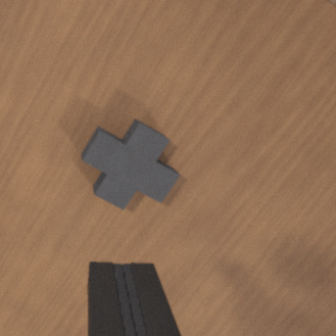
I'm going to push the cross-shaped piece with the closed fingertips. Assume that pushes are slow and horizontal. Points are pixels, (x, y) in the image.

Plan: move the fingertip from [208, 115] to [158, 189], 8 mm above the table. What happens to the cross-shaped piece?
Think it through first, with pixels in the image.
In the image, it goes mostly down.
The center of mass is at [129, 164].
The push's line passes right of the center of mass.
Pushing down, right of the center of mass, turns it clockwise.
Answer: It slides, and turns clockwise by about 35° (seen from above).
